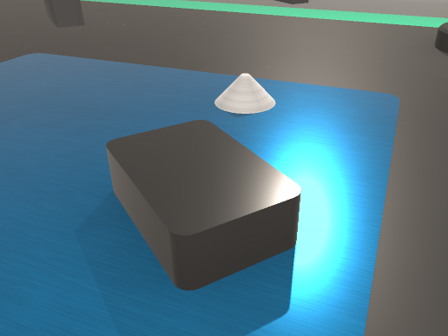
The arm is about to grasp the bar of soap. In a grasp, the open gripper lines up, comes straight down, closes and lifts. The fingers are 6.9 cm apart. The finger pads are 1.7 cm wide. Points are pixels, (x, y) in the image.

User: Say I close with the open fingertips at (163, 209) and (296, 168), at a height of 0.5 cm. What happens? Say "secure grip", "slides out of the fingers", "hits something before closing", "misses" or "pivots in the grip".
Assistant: hits something before closing
